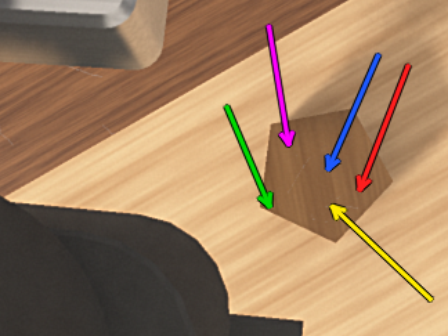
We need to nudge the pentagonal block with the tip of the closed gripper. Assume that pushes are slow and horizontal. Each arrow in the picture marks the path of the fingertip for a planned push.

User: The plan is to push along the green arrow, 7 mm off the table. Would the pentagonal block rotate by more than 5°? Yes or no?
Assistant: Yes
